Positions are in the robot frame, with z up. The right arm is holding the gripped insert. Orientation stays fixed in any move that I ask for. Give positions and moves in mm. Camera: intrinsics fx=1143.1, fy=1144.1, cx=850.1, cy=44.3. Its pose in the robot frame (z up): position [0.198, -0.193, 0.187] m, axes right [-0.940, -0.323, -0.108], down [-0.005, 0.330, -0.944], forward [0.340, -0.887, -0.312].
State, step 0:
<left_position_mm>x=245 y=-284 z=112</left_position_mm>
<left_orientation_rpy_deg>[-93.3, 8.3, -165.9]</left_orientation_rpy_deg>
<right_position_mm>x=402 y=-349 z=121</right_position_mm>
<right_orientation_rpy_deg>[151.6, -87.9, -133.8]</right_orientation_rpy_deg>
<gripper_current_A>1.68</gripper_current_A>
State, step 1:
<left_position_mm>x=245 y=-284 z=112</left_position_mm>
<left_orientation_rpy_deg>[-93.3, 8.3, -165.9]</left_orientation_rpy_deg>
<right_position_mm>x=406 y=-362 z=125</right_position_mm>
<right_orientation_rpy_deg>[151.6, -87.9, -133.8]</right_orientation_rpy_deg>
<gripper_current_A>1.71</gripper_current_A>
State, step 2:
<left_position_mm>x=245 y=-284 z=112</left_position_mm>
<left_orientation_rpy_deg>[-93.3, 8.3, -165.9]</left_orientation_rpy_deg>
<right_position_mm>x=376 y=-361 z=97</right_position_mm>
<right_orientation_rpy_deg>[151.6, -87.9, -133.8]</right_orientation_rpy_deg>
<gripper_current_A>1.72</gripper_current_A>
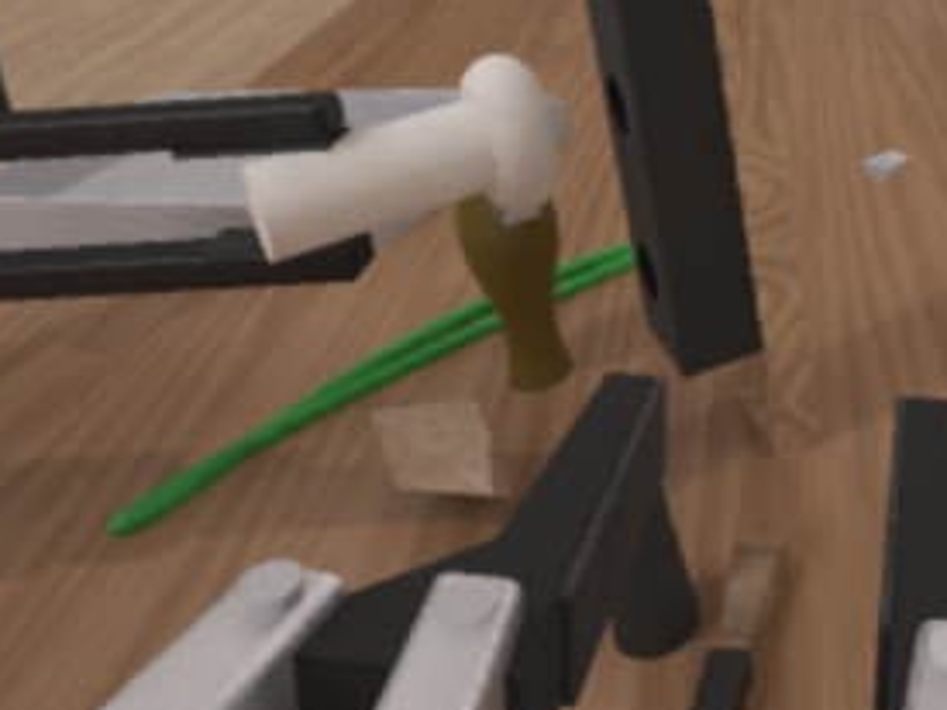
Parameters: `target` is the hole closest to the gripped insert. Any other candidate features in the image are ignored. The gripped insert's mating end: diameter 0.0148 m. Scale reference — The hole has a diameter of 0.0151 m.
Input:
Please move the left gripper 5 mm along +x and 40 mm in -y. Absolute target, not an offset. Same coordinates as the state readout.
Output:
x=250 y=-324 z=112
